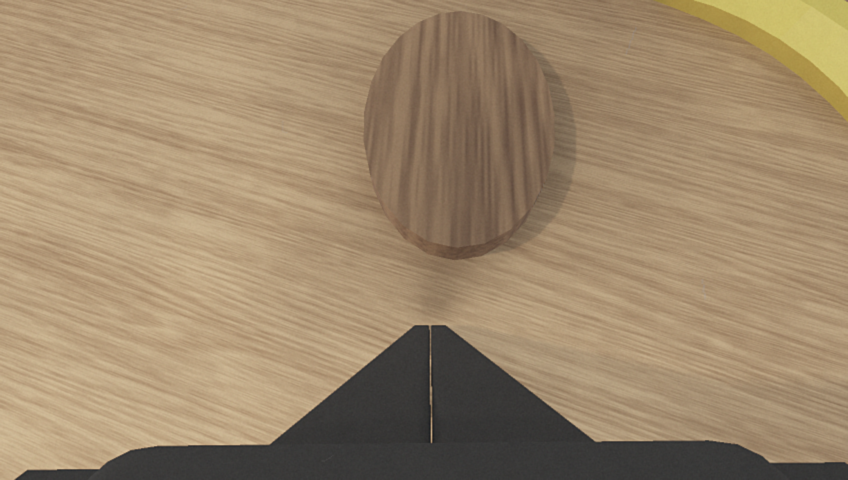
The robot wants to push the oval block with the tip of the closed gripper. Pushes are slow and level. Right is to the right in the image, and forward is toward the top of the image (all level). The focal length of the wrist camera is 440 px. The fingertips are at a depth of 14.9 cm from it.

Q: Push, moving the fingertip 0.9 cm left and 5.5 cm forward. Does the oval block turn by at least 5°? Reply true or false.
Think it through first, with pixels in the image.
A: The push goes from [430, 330] to [407, 191].
In the image, it goes mostly up.
The center of mass is at [457, 122].
The push's line passes left of the center of mass.
Pushing up, left of the center of mass, turns it clockwise.
Answer: true

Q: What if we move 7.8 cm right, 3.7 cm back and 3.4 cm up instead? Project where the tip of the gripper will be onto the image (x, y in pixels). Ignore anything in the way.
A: [768, 456]

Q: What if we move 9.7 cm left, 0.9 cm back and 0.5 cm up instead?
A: [130, 357]

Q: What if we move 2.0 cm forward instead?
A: [429, 273]

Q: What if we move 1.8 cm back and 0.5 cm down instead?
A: [430, 388]

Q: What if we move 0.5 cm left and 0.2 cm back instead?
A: [416, 336]
